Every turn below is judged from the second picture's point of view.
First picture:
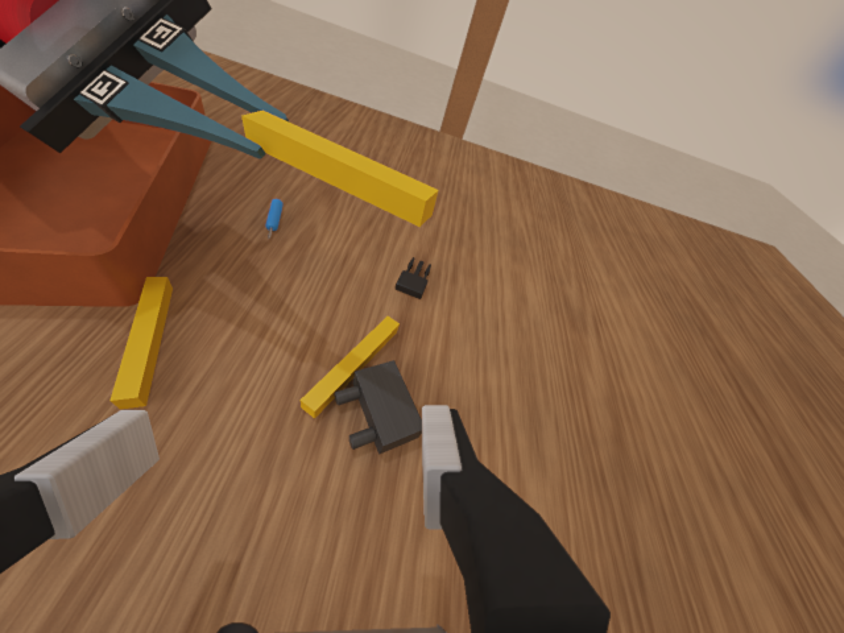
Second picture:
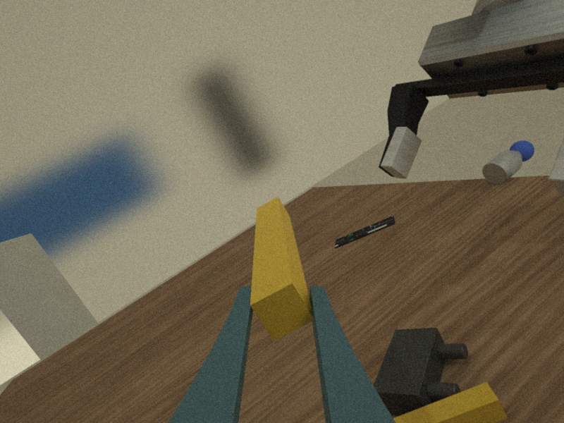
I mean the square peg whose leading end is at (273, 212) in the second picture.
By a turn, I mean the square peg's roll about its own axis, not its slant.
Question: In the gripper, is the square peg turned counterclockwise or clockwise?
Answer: Counterclockwise
